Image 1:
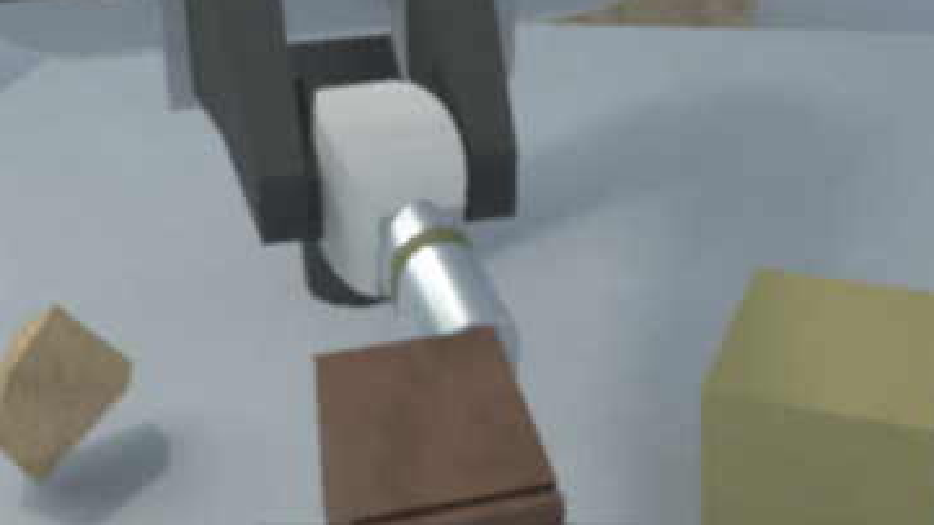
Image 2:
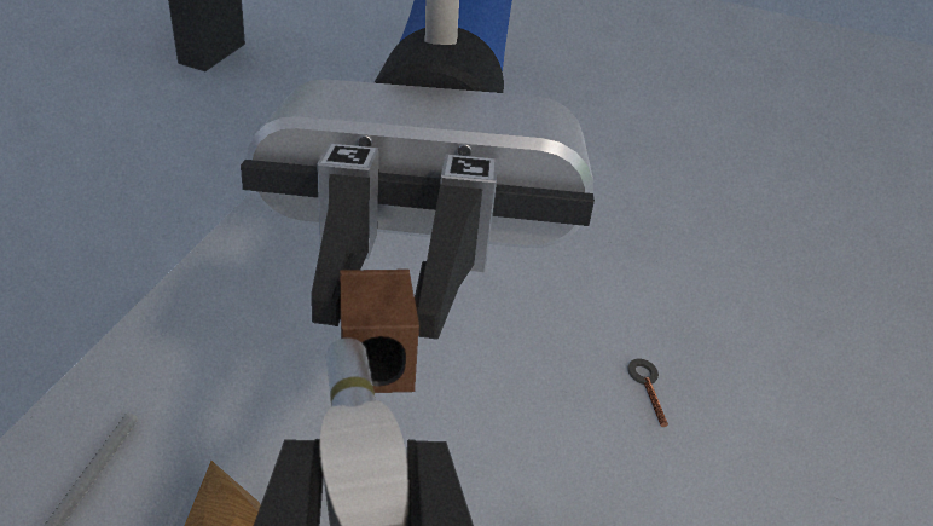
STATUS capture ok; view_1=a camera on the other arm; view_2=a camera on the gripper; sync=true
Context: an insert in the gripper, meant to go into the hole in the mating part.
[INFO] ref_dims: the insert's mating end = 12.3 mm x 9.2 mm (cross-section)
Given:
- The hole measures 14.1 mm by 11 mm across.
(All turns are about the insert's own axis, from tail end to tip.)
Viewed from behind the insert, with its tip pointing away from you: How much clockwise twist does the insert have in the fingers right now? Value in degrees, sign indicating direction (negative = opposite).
-4
